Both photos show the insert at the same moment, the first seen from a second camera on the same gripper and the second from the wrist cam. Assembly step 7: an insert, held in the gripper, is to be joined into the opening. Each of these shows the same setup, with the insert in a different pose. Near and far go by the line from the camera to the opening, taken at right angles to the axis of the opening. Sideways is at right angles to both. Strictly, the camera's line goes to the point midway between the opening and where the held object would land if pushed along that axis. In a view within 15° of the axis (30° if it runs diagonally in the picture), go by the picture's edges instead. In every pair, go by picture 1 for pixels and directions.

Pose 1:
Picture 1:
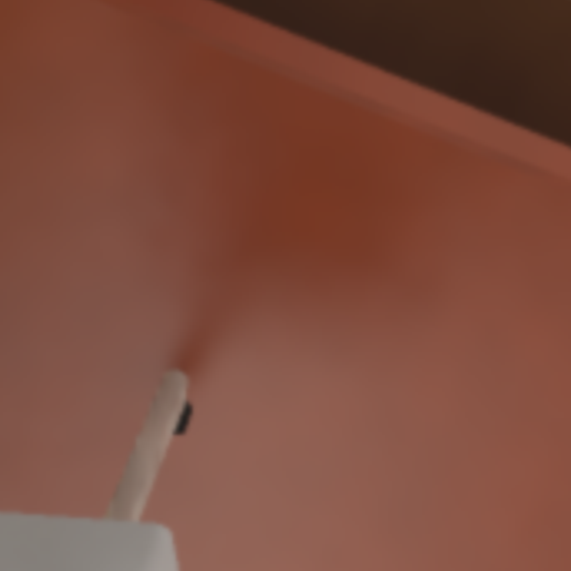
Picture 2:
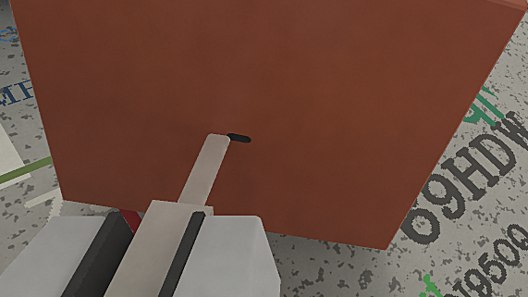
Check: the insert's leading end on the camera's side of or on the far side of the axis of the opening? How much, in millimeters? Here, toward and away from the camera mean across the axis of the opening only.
camera's side, 2.8 mm

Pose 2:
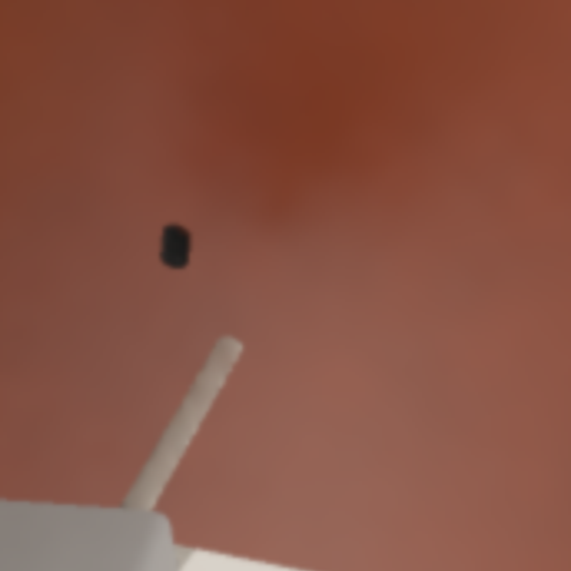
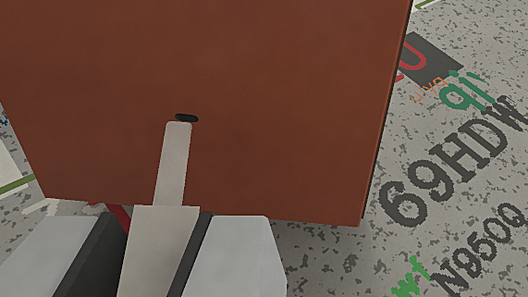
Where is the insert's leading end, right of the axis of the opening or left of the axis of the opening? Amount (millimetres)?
right, 5.2 mm
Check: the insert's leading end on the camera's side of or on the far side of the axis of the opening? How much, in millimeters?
far side, 0.4 mm

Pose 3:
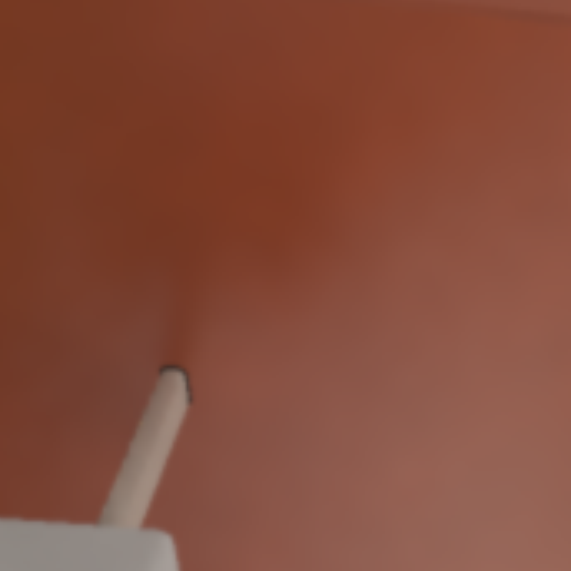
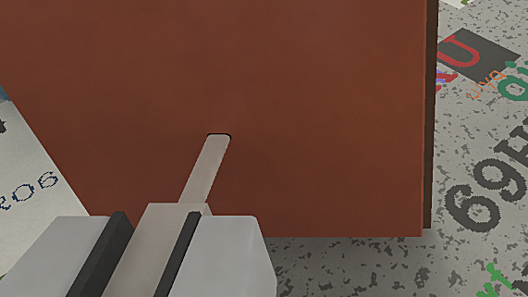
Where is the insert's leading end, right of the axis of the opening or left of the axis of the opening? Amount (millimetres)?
0.0 mm
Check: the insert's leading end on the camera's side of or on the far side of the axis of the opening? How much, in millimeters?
0.0 mm

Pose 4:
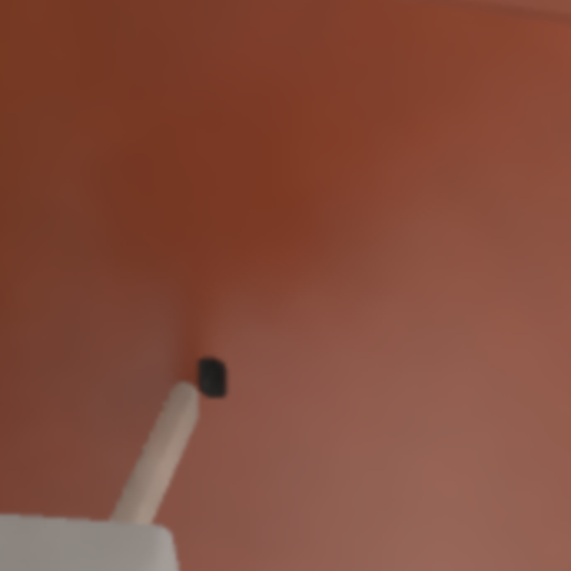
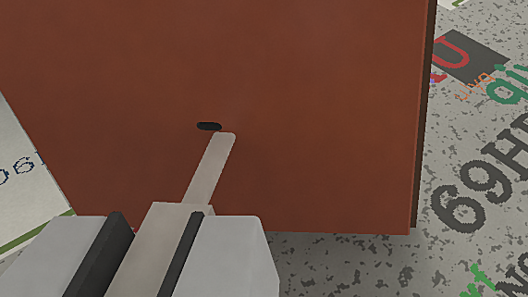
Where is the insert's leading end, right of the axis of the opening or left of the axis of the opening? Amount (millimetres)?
left, 1.0 mm
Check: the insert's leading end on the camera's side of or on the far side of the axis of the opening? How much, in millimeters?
far side, 2.5 mm
